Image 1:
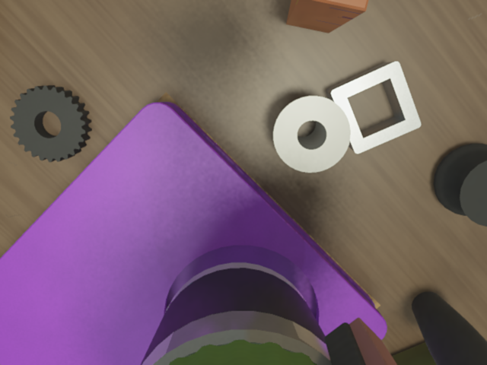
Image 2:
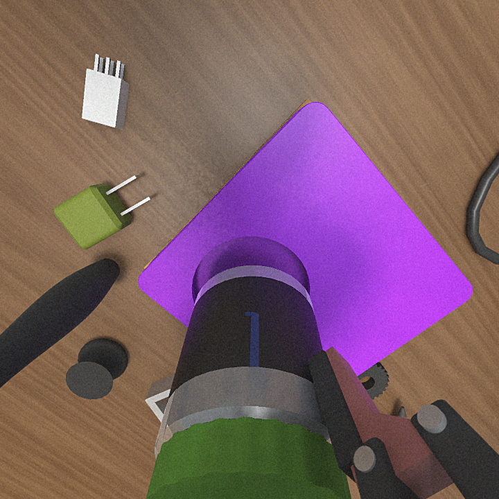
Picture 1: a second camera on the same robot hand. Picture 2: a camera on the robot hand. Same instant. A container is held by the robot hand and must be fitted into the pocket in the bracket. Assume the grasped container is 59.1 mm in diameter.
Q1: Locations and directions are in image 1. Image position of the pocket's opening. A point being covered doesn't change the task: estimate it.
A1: [241, 318]

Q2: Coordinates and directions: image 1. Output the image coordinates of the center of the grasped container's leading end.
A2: [238, 337]

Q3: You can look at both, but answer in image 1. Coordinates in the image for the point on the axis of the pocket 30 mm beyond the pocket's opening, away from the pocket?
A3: [241, 363]

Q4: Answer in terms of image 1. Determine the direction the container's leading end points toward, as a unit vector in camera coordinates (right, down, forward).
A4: [-0.03, -0.03, 1.00]

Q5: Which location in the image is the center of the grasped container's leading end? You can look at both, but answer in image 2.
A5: [253, 311]

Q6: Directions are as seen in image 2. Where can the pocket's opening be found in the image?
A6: [250, 292]

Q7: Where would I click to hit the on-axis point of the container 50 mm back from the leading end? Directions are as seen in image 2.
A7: [251, 406]

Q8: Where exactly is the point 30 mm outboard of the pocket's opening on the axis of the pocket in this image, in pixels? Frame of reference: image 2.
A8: [250, 323]

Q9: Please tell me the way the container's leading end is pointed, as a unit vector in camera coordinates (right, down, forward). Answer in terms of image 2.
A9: [0.03, -0.51, 0.86]

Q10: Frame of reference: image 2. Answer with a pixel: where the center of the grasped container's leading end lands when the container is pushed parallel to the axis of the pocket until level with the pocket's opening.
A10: [253, 295]

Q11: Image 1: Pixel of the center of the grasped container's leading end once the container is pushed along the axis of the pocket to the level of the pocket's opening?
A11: [238, 314]

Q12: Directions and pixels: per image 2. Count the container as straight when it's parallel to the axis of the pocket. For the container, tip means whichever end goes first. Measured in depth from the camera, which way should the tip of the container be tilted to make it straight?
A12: Away from the camera

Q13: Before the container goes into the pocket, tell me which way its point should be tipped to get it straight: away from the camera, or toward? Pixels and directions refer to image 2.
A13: Away

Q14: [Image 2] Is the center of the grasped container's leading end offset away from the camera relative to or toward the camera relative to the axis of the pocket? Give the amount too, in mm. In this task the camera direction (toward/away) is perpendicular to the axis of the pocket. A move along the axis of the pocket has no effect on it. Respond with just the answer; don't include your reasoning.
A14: away, 1.7 mm

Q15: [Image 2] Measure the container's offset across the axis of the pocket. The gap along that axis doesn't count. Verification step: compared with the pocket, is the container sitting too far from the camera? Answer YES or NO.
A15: YES

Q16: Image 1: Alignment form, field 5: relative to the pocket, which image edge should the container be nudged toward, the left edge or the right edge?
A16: Right edge
